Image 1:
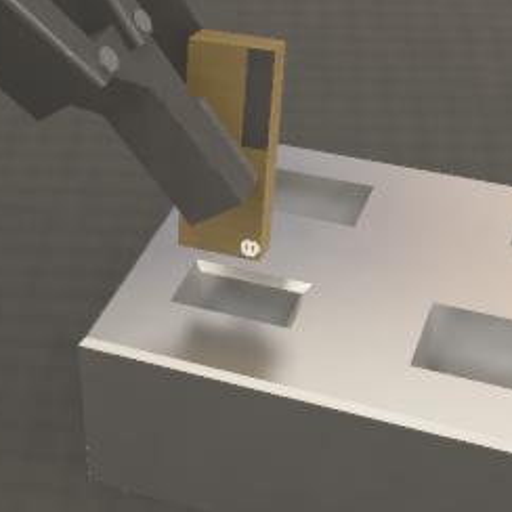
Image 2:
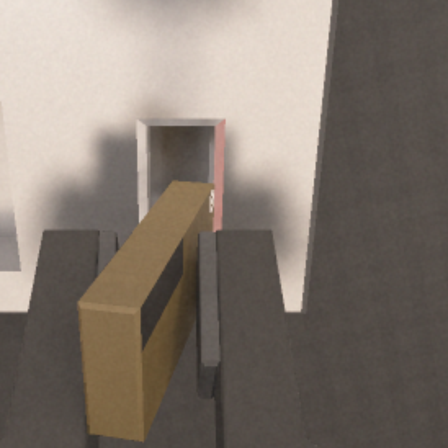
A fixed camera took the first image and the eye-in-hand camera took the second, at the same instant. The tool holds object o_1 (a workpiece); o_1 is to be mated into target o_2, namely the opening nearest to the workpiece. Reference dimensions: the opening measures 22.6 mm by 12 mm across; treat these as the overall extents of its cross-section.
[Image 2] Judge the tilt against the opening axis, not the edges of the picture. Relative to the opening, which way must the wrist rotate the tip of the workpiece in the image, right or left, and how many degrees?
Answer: Left, 13 degrees
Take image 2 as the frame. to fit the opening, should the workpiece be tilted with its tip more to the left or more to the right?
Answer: left
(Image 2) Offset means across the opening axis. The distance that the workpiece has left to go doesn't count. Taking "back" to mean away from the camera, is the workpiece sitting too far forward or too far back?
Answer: too far back
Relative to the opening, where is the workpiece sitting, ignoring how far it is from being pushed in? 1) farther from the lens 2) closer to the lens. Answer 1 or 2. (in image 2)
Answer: 1
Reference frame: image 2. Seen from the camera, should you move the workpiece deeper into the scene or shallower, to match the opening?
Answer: Shallower
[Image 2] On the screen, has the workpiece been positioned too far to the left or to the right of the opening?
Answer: It has been positioned too far to the right.
